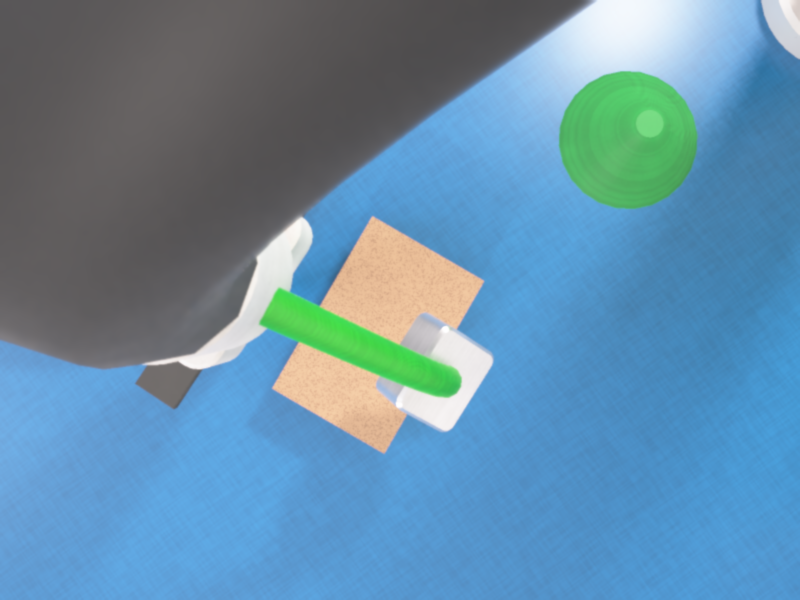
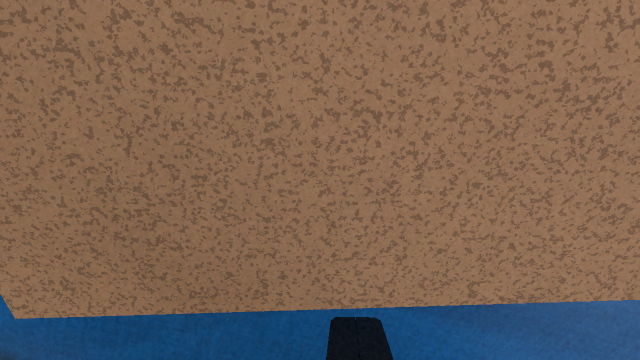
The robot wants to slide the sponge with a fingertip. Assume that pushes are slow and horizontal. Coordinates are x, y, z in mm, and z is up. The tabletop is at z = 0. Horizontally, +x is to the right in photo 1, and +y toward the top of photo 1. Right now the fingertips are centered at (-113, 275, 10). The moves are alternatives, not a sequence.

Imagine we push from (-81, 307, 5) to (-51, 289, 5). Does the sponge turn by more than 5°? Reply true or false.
true

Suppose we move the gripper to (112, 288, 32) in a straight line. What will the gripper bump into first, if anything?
The sponge

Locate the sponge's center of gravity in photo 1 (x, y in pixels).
(379, 333)

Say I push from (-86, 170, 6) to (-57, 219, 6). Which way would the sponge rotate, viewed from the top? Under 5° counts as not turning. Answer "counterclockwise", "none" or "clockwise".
counterclockwise

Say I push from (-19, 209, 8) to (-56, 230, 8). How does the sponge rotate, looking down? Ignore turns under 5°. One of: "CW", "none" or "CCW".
CW

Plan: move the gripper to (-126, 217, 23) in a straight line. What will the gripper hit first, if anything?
Nothing
